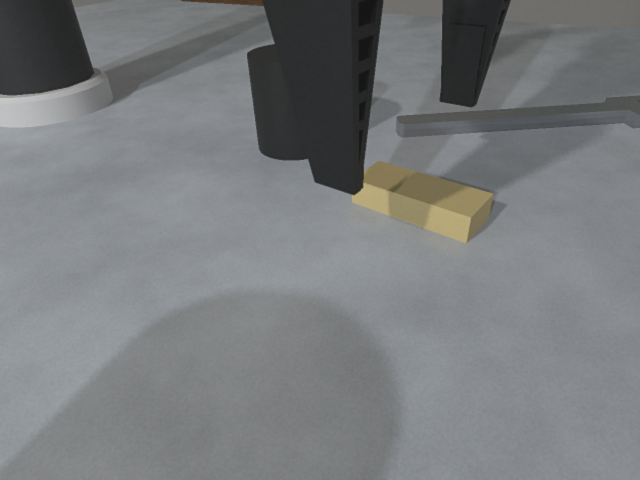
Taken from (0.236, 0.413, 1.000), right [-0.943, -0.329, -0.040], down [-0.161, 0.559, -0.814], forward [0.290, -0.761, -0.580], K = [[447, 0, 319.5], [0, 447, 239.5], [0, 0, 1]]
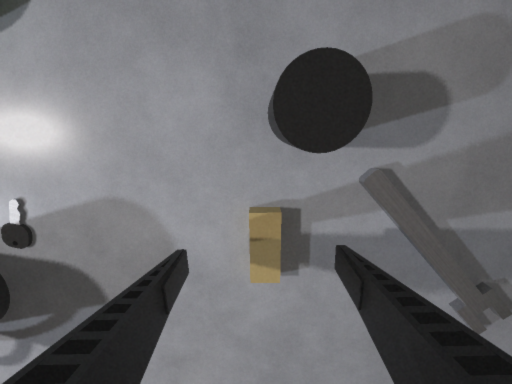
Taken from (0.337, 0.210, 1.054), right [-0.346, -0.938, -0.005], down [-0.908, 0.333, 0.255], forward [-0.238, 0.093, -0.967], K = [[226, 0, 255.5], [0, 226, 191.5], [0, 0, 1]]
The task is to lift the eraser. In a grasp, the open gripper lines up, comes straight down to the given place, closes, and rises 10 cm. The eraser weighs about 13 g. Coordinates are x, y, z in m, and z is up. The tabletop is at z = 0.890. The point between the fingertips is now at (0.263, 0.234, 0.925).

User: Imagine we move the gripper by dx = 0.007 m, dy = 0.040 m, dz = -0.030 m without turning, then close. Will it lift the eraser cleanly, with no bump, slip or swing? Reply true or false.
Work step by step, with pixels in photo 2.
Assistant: Open fingertips: (149, 247) and (269, 243)
Their height above the table: 0.005 m
Way in: a finger hits the eraser at (271, 238).
Answer: false

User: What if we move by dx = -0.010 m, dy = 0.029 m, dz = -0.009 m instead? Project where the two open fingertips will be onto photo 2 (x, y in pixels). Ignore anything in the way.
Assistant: (159, 278) and (293, 274)

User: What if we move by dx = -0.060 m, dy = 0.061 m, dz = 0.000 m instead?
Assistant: (145, 355) and (274, 352)

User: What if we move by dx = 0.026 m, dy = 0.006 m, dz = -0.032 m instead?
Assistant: (179, 211) and (303, 207)

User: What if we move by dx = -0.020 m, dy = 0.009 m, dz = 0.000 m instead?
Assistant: (187, 289) and (329, 286)

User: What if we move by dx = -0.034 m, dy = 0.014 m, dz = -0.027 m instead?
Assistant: (200, 283) and (318, 280)
